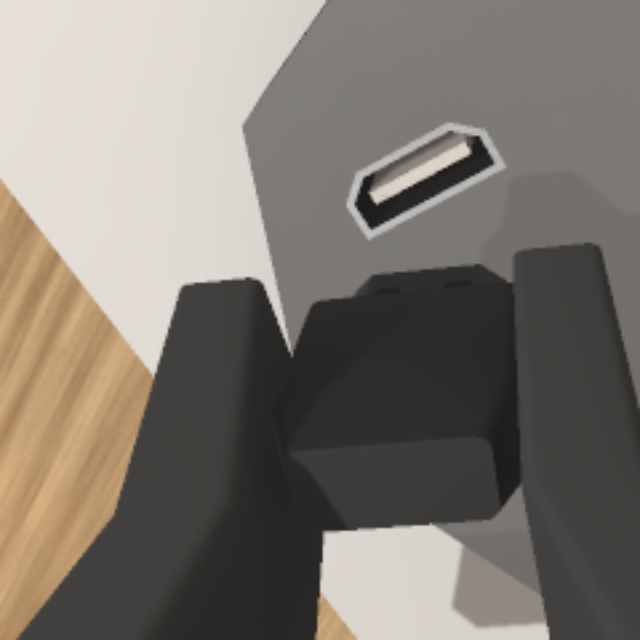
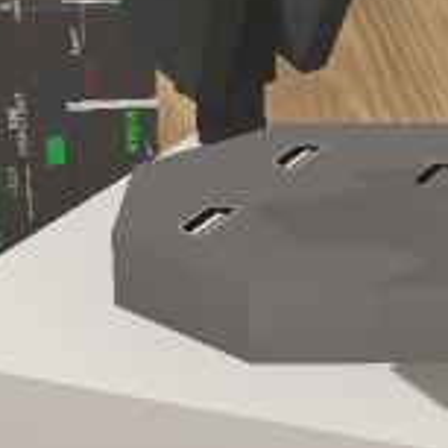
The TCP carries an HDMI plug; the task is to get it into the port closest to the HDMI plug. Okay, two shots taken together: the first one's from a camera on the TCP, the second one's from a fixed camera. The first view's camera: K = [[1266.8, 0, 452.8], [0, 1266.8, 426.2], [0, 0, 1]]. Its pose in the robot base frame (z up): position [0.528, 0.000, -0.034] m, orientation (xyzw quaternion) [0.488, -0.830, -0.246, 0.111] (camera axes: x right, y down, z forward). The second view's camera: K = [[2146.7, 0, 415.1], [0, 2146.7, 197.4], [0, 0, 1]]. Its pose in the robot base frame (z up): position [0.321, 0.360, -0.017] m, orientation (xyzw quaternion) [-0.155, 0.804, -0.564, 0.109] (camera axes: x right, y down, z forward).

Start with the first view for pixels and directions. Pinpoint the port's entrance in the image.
[419, 176]

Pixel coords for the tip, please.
[429, 291]

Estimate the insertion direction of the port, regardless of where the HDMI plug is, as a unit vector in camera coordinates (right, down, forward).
[0.06, -0.52, 0.85]

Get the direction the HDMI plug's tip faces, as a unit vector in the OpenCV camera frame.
[0.06, -0.50, 0.86]

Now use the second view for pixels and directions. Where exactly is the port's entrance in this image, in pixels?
[207, 219]

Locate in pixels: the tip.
[228, 134]

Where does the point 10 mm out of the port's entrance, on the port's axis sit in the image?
[205, 167]

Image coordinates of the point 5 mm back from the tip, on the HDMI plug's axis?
[227, 108]

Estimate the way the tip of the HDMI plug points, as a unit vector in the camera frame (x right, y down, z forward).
[0.01, 0.94, 0.33]

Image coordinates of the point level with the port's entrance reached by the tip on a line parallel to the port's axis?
[231, 223]

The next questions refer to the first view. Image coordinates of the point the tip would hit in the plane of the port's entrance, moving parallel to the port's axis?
[441, 220]

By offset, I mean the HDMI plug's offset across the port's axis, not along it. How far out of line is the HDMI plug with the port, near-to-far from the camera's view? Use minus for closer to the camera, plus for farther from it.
+4.1 mm

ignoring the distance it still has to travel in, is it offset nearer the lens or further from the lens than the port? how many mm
further from the lens, 4.1 mm

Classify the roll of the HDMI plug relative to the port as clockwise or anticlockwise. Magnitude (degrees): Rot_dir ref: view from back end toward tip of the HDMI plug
Clockwise, 22°

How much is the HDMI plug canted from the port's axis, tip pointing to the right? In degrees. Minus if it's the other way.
1

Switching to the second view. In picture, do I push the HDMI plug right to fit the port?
No

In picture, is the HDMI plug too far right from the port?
Yes
